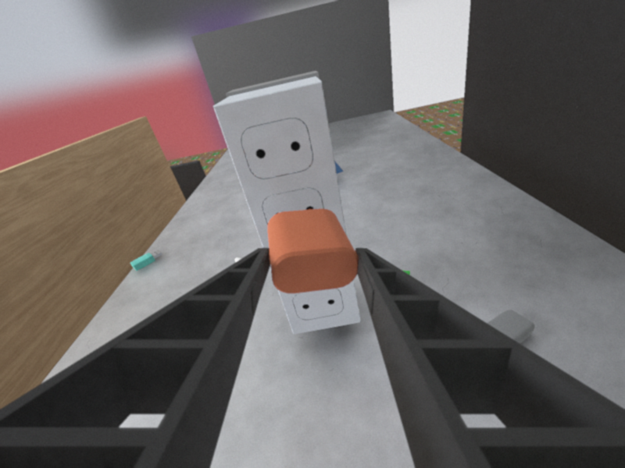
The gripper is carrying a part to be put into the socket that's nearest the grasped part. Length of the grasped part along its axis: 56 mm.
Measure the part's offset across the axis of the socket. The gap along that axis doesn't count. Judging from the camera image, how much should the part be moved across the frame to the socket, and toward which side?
2.3 mm toward the left

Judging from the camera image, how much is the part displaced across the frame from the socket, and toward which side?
2.3 mm toward the right

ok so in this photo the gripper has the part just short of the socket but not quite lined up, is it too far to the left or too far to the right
too far to the right

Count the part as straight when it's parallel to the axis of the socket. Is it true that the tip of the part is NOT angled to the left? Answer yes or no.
no

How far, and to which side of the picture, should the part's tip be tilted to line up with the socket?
6.8° to the right

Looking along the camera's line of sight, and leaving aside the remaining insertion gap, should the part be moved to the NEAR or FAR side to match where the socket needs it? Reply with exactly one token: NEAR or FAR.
FAR

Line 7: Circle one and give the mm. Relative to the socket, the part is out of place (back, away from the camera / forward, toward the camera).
Forward, toward the camera, 4.2 mm

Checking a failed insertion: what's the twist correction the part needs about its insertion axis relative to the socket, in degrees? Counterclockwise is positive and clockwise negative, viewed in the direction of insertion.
11.3°

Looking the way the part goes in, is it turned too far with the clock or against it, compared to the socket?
With it

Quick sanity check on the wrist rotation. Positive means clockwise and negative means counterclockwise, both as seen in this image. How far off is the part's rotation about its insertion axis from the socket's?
11.3°
